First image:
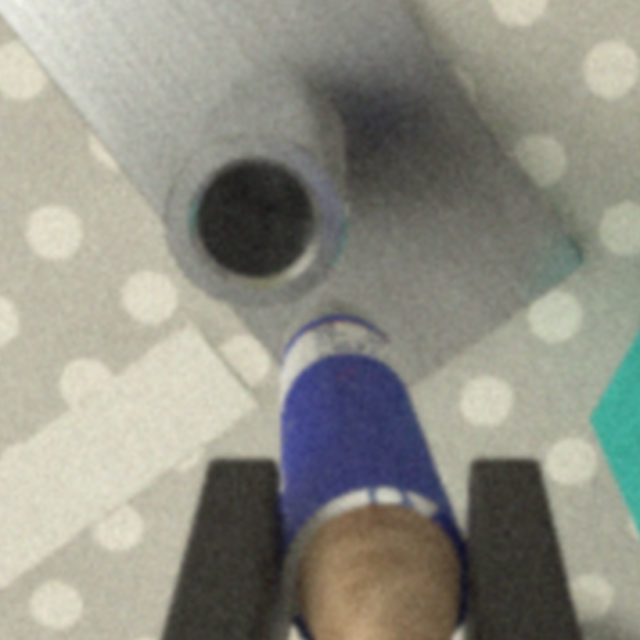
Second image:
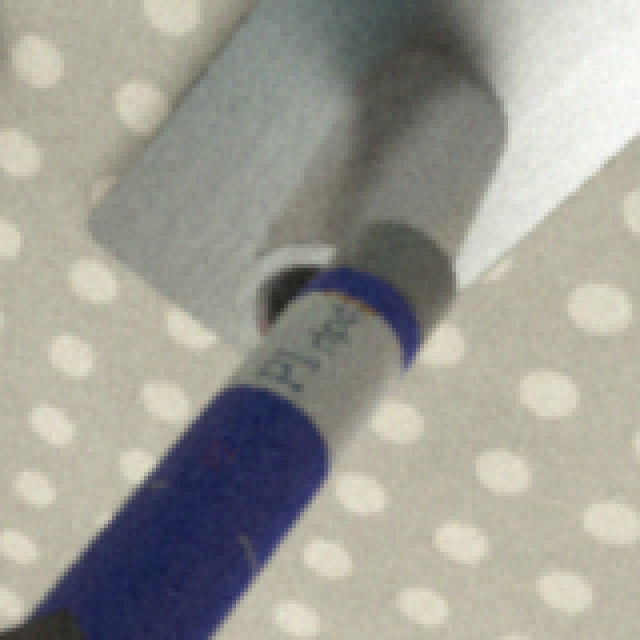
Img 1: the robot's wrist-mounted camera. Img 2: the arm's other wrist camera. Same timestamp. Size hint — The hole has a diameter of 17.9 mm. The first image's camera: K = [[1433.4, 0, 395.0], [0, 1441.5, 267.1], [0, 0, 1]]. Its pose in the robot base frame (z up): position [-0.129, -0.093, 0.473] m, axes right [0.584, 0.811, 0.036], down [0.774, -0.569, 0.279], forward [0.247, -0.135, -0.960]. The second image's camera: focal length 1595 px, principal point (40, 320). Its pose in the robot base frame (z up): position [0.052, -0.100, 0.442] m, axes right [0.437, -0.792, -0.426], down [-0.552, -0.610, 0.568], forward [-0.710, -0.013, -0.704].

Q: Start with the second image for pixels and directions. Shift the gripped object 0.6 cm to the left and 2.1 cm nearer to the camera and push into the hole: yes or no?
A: No. That move goes the wrong way. Swing the gripped object's tail end 7.7° to the right and 3.0° nearer to the camera, pivoting on its leading end. Move the gripped object 0.6 cm to the left and 2.1 cm further from the camera. Then push it straight in.
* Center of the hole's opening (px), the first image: (255, 223)
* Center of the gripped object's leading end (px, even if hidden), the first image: (335, 353)
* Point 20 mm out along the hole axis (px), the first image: (246, 260)
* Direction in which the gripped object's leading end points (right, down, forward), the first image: [-0.08, -0.14, 0.99]
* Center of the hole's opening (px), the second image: (321, 323)
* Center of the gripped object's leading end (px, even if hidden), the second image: (401, 270)
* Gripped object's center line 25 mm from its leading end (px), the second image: (317, 377)
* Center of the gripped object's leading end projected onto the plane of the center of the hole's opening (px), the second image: (416, 239)
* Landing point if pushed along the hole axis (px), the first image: (335, 336)
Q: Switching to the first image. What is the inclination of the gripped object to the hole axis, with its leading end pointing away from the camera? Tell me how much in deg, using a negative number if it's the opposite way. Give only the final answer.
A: 8.1
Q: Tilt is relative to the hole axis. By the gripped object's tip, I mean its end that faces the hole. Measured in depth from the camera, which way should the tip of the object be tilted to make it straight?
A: Toward the camera
